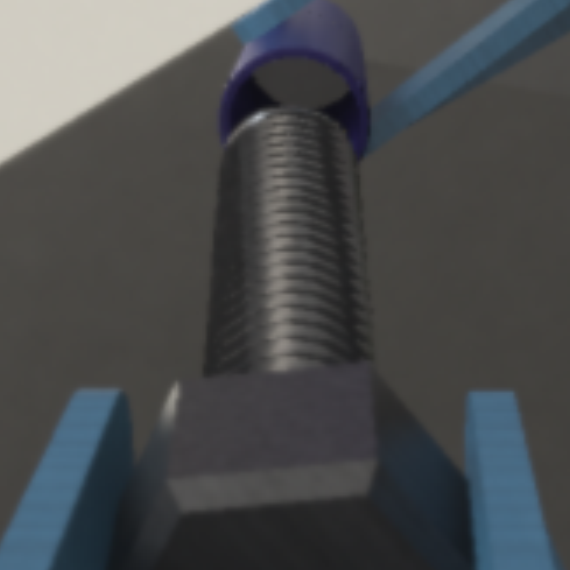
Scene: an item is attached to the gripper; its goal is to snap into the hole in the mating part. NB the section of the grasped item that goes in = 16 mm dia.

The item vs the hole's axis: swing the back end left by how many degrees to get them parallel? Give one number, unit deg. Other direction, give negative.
2
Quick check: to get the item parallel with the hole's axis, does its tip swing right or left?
right
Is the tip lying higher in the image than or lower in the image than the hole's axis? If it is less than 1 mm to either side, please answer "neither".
neither
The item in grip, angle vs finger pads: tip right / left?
left
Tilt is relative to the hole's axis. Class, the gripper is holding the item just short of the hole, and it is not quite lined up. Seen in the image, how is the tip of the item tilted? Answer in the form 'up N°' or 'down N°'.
up 14°
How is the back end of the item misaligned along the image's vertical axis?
Tilted down
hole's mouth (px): [294, 123]
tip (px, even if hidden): [289, 167]
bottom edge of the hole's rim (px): [295, 187]
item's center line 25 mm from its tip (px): [289, 277]
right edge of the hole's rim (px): [360, 122]
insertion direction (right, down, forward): [-0.02, -0.23, 0.97]
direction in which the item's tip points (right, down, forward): [-0.05, -0.47, 0.88]
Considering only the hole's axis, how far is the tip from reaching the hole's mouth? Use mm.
Unclear from nearly end-on: roughly 24 to 45 mm. A side view would help.
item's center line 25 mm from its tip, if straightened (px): [281, 218]
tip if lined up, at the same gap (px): [288, 164]
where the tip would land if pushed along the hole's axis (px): [295, 125]
